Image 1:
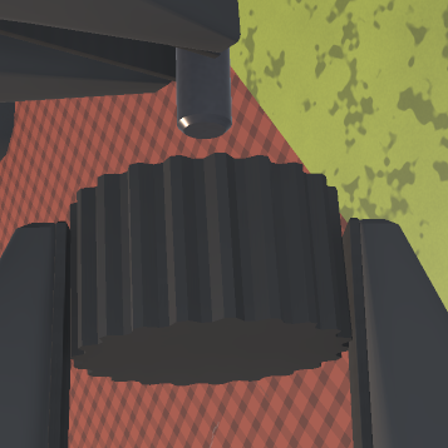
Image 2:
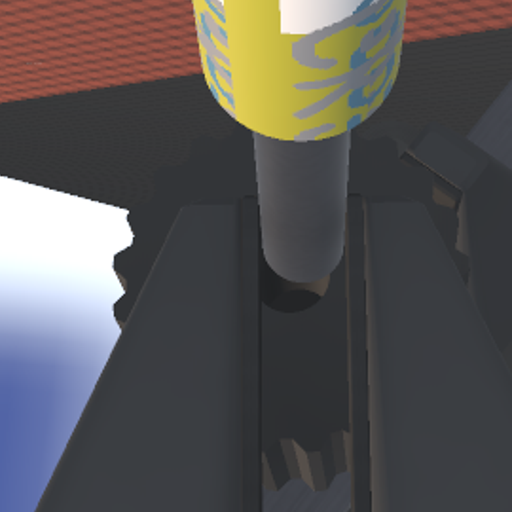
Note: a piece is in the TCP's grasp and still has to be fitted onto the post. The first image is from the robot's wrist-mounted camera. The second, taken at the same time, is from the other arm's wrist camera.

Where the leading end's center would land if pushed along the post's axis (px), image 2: (289, 239)
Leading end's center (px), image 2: (290, 274)
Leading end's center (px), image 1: (205, 208)

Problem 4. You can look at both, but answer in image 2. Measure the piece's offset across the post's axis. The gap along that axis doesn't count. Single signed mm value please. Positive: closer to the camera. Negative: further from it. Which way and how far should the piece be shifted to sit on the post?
1
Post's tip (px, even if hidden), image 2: (303, 247)
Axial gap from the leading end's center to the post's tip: 9 mm
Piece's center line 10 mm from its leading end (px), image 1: (209, 291)
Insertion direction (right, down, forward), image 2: [0.02, -0.38, -0.92]
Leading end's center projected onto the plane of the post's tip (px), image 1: (203, 135)
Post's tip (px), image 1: (204, 130)
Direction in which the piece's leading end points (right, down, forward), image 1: [-0.07, -0.93, 0.36]
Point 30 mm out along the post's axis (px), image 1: (210, 387)
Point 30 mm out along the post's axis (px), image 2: (304, 348)
